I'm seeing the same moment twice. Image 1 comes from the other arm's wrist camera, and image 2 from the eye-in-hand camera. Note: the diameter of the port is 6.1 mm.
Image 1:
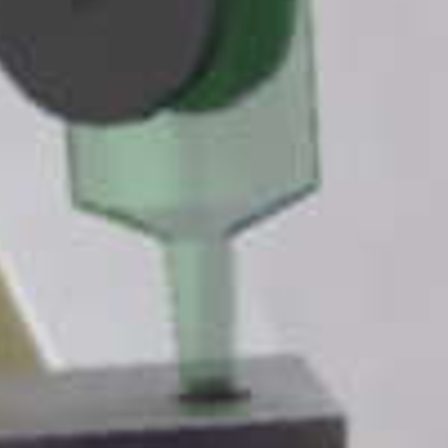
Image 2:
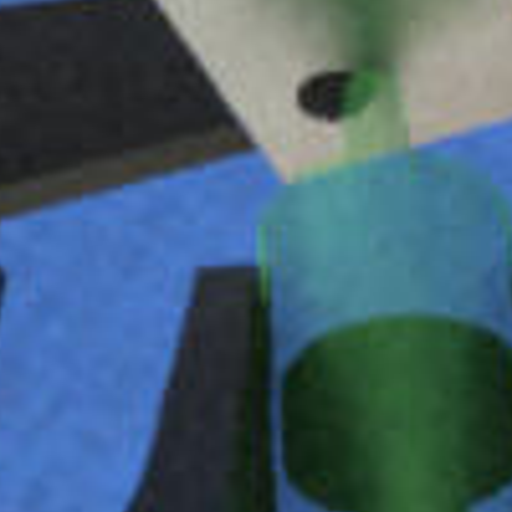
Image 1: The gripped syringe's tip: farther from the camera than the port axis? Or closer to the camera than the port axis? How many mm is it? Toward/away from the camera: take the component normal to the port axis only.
3.2 mm farther
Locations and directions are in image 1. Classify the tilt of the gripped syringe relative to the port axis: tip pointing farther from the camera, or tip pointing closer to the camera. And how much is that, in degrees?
0.8° closer
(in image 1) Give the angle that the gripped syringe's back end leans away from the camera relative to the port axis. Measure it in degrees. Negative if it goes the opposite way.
0.8
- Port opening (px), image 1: x=213, y=396
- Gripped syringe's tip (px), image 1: x=208, y=382
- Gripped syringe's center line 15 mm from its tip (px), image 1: x=195, y=184
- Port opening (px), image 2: x=334, y=96
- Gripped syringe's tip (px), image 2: x=372, y=88
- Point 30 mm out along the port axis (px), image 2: x=355, y=423
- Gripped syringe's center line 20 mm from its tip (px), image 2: x=391, y=295
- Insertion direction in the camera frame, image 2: [-0.07, -0.82, 0.56]
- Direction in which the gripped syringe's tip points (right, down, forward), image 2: [-0.08, -0.81, 0.58]
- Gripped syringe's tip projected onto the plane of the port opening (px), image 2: x=371, y=83
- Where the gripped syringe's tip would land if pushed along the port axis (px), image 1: x=208, y=388
